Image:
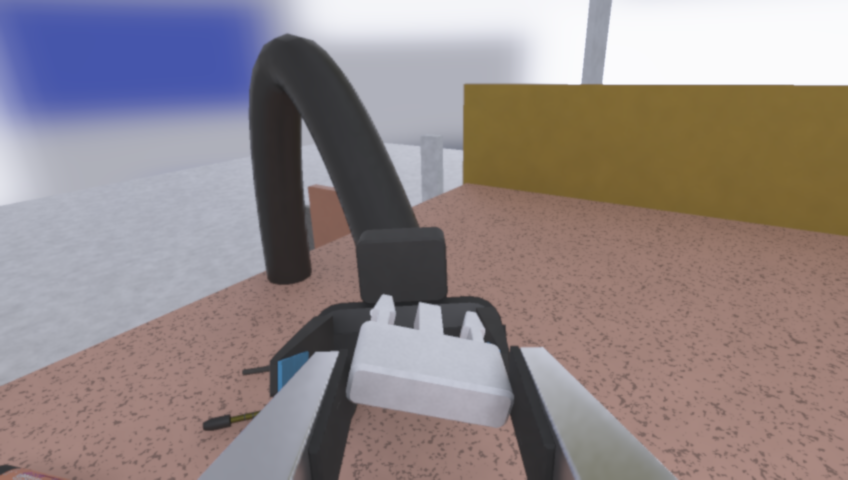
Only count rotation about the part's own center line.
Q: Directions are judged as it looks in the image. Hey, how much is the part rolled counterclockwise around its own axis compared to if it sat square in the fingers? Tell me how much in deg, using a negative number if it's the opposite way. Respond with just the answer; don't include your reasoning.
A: -14
